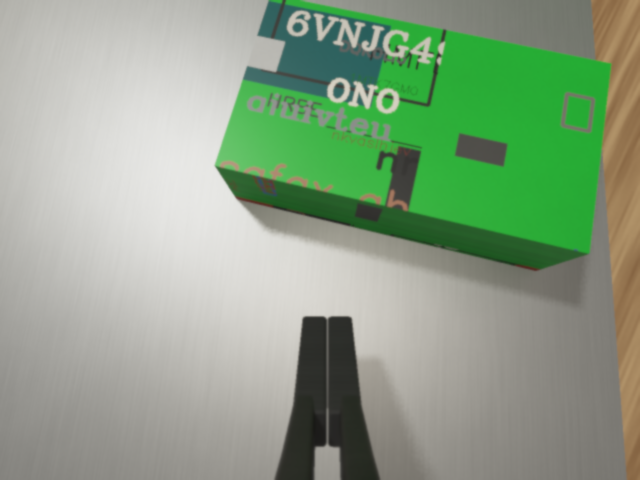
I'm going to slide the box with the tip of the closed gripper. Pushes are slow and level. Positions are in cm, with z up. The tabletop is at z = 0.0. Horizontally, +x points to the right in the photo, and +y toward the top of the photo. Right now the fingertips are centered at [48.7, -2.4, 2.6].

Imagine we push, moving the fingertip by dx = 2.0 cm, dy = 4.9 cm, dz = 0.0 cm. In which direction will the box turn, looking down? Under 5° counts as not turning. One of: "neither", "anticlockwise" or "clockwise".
neither

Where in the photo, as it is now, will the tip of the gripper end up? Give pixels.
[392, 162]

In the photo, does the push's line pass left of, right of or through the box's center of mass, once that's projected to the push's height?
Through it
